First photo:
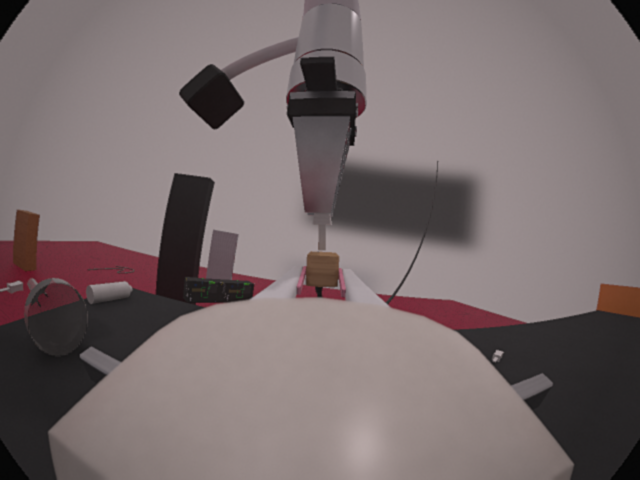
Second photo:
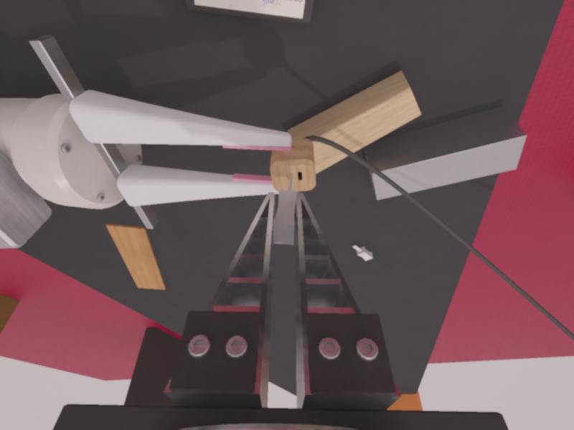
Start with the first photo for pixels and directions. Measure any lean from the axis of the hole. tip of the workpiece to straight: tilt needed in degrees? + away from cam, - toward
-4°
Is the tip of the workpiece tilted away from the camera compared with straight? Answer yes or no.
yes
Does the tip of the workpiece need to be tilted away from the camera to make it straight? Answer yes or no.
no
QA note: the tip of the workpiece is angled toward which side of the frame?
Right
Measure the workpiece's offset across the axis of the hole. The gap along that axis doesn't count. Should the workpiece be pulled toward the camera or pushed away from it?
pushed
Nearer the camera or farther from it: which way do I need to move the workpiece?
Farther from it.
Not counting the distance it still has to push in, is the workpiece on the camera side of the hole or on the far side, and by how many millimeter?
On the camera side, 4.1 mm.
